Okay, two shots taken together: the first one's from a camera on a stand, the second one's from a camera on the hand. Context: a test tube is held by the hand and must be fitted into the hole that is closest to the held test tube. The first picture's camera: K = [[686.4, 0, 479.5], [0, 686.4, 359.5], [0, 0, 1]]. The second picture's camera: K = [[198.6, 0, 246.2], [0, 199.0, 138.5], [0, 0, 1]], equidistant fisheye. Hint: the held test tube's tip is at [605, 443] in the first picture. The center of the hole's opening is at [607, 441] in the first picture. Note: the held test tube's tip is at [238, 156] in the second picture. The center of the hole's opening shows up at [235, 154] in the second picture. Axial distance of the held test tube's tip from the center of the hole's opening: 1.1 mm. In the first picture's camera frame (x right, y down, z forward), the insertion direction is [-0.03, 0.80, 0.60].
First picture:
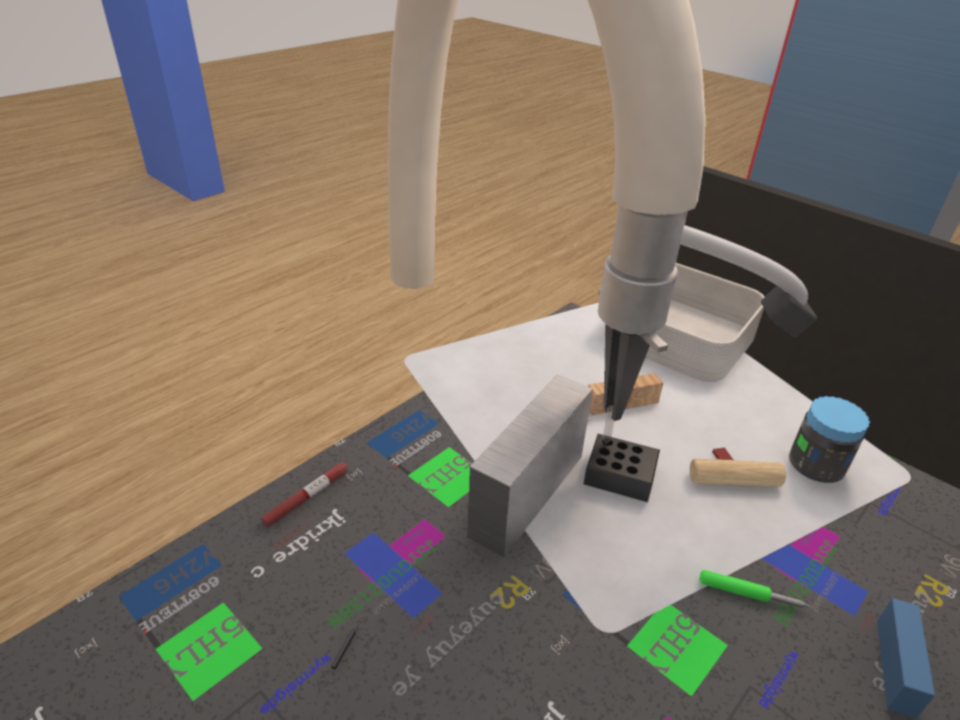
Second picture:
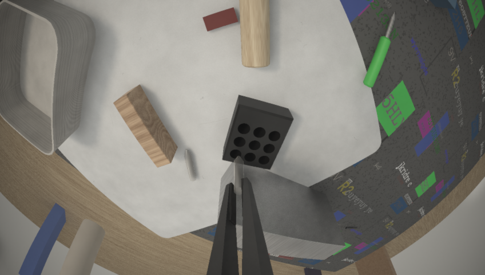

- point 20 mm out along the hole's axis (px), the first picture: [610, 426]
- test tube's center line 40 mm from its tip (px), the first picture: [611, 411]
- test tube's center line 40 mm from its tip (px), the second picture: [239, 187]
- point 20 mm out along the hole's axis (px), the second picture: [235, 167]
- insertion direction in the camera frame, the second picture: [-0.03, -0.54, 0.84]
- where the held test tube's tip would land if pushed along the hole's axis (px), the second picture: [238, 155]
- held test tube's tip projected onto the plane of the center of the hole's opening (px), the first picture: [605, 443]
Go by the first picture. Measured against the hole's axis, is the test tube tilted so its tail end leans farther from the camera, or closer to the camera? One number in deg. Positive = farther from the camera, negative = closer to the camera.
-1
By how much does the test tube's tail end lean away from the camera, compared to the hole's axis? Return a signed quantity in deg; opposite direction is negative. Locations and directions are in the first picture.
-1
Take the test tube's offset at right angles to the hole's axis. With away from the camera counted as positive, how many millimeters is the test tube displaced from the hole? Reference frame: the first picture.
-3.2 mm
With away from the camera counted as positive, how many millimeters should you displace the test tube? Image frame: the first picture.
3.2 mm
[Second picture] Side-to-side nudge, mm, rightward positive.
-2.9 mm
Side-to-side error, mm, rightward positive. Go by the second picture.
2.9 mm
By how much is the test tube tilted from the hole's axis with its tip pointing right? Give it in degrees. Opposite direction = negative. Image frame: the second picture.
-1
